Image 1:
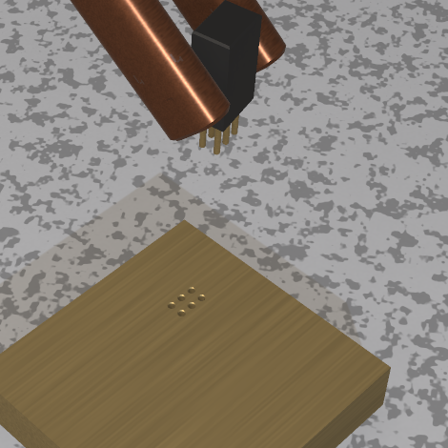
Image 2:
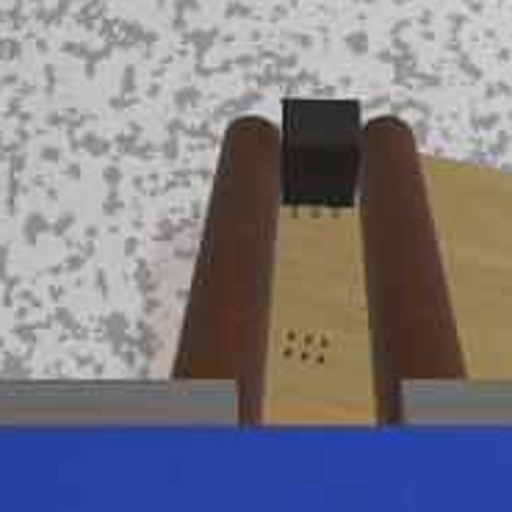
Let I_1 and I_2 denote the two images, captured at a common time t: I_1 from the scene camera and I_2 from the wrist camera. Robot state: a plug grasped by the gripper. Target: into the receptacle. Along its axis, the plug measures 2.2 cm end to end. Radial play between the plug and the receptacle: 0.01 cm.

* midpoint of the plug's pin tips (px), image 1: (218, 139)
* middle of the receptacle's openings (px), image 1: (186, 301)
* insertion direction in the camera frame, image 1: [0.02, 0.65, 0.76]
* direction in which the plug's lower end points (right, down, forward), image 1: [-0.01, 0.62, 0.78]
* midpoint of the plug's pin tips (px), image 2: (315, 205)
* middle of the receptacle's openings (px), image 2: (305, 347)
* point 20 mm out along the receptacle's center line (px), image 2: (306, 308)
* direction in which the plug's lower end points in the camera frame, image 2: [-0.03, 0.54, 0.84]
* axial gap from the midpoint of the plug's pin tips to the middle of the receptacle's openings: 43.1 mm
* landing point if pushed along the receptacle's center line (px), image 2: (311, 307)
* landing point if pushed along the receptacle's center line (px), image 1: (212, 319)
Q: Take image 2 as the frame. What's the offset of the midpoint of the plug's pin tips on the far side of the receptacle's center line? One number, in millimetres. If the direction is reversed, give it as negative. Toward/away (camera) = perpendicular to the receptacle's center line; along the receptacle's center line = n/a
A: 6.1
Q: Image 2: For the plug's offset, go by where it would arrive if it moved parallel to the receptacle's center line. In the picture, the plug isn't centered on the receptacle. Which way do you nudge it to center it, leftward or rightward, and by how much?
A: Leftward, 0.8 mm
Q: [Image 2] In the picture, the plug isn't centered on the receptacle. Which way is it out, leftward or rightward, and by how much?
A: Rightward, 0.8 mm
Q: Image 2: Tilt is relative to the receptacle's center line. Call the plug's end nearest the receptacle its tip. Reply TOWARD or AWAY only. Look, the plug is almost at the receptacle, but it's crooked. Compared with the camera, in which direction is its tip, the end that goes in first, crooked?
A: TOWARD
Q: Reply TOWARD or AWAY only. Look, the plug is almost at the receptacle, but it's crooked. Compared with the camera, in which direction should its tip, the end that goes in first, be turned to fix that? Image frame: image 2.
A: AWAY
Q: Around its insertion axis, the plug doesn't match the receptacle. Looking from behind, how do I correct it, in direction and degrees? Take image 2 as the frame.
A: Clockwise by 12°
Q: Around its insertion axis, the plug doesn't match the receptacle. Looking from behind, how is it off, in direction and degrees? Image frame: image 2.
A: Counter-clockwise by 12°
